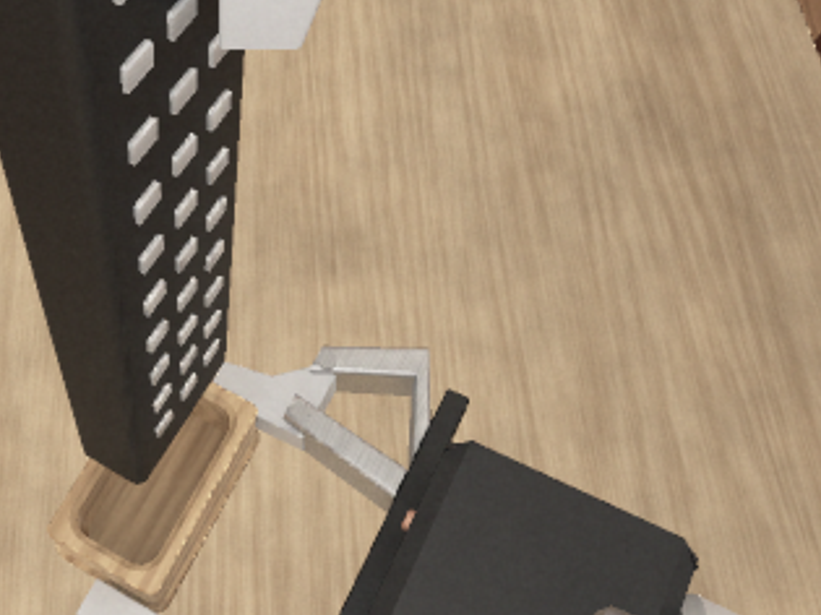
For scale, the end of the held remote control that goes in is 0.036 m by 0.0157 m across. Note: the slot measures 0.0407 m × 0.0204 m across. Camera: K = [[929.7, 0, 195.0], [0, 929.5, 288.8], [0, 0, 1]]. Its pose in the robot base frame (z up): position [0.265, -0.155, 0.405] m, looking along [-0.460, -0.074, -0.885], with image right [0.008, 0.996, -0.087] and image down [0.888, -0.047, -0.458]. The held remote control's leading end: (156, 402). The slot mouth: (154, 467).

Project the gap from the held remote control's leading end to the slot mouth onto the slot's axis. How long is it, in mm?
Hard to tell when looking along the axis: about 10 to 33 mm. A side view would help.
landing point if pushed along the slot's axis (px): (159, 422)
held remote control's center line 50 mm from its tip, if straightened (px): (140, 313)
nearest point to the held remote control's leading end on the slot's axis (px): (150, 450)

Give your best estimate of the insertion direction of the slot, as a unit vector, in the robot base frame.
[-0.06, -0.07, -1.00]

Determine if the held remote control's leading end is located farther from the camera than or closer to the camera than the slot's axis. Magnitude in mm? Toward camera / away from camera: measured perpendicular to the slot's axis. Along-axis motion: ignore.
farther, 10.2 mm

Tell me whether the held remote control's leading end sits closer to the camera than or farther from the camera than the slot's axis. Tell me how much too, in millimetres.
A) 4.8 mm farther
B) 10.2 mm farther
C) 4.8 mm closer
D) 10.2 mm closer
B

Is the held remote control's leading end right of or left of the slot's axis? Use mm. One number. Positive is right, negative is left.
3.2

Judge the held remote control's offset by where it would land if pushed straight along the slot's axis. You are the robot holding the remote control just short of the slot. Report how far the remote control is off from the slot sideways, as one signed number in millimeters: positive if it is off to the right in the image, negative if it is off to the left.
+3.2 mm

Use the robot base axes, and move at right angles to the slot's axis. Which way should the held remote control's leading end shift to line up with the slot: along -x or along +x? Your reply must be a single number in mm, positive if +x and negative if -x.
10.6

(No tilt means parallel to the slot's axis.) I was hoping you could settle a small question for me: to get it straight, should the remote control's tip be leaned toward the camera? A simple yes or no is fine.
No

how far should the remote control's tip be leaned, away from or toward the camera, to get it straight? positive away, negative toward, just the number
+6°

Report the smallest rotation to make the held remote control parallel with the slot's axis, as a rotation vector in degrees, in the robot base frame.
[1, 7, -1]

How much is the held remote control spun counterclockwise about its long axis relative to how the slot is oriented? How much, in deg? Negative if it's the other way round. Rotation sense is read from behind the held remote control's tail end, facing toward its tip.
-1

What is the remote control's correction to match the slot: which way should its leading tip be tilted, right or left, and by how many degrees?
Right, 2 degrees

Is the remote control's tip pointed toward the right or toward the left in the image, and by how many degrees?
Toward the left, 2°
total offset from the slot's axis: 10.6 mm
